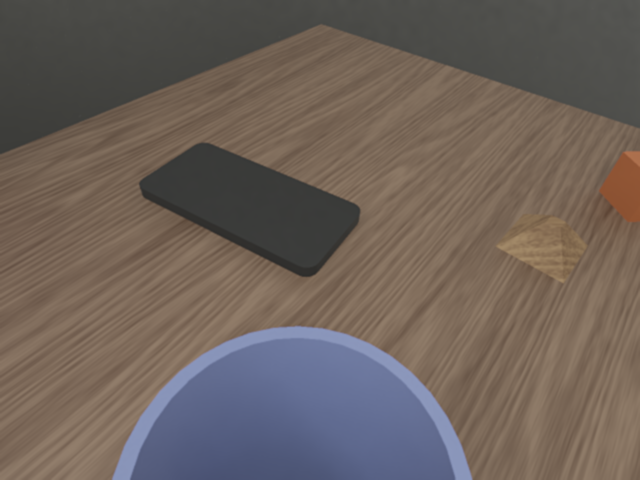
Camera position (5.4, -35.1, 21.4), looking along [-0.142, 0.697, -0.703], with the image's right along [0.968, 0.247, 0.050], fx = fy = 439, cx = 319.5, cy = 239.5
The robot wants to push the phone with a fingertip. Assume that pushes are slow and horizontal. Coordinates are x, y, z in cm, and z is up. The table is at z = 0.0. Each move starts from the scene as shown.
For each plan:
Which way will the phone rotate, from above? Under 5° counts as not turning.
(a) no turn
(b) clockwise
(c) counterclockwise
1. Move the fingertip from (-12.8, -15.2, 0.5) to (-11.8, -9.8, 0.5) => b
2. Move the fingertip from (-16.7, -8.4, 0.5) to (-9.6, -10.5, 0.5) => a
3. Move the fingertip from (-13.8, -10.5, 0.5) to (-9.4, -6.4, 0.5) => b
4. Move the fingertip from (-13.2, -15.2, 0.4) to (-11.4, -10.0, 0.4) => b
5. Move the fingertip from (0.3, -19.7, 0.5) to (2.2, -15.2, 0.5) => c
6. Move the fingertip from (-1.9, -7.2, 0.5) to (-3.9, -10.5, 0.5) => a
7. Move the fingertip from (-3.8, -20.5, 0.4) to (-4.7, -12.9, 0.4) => a
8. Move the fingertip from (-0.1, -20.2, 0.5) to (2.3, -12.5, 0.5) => c
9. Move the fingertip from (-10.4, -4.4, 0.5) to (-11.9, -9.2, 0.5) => c
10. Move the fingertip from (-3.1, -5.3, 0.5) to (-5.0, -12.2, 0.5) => a
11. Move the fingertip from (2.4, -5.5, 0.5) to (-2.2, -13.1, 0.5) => b
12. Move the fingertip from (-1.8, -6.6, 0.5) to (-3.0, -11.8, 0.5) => b
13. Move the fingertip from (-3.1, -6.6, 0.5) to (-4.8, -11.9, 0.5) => a
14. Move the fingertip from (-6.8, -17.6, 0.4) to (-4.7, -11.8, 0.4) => a
